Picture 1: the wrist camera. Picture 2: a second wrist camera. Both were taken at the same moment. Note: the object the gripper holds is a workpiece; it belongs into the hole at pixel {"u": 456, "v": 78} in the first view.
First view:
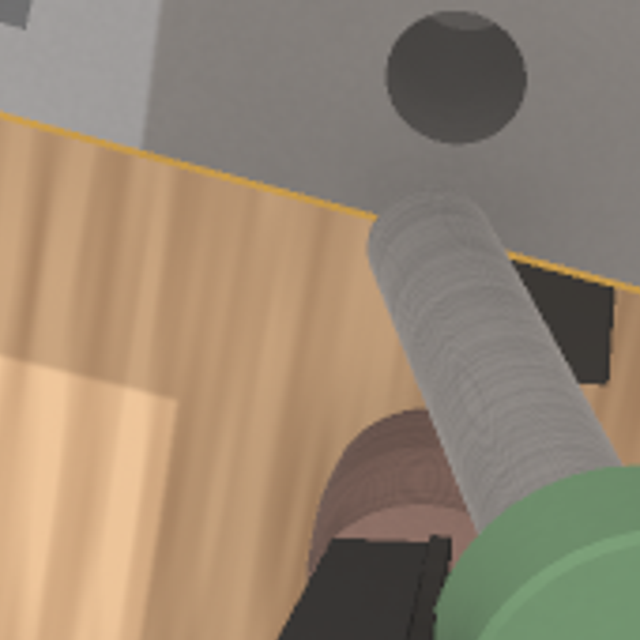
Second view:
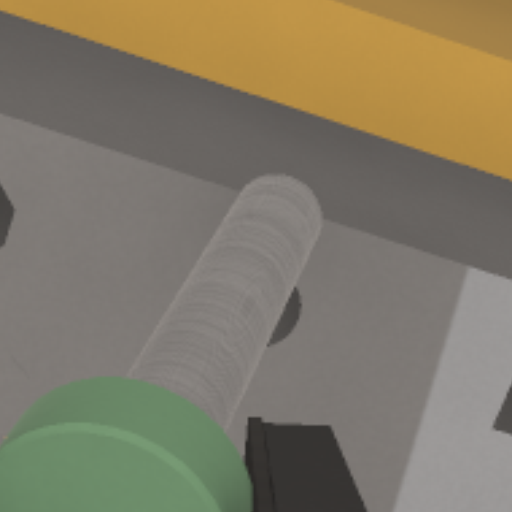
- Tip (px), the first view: (430, 246)
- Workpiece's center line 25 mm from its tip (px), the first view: (490, 373)
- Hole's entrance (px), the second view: (254, 305)
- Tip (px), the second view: (278, 216)
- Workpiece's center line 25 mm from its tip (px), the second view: (228, 308)
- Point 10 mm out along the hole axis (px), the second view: (254, 343)
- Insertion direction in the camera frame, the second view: [0.01, -0.39, 0.92]
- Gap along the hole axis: 3.7 mm
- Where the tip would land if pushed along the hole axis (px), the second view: (277, 204)
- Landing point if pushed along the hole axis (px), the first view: (432, 229)
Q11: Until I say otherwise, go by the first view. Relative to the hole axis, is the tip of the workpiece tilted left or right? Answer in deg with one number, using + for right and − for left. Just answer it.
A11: -12
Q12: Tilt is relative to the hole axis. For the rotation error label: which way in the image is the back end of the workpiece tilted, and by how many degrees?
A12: Right, 12°
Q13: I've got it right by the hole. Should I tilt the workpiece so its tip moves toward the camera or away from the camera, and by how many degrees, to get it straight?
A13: Tip toward the camera, 2°
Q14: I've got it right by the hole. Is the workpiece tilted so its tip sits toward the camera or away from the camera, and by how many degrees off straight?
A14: Tip away from the camera, 2°
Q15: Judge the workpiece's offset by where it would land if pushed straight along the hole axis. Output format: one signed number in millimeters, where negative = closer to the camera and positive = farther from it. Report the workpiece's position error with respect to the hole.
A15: 12.6
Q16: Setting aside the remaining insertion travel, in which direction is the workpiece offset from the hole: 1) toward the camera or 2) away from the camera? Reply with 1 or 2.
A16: 2
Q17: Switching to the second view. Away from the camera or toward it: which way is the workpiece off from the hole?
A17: toward
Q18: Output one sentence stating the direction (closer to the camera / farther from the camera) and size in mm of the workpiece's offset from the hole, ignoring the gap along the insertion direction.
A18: The workpiece is 12.3 mm closer to the camera.
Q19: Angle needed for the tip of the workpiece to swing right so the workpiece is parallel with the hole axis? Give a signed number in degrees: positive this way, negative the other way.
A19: -12
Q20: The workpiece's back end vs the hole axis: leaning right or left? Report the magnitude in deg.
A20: 12 deg left
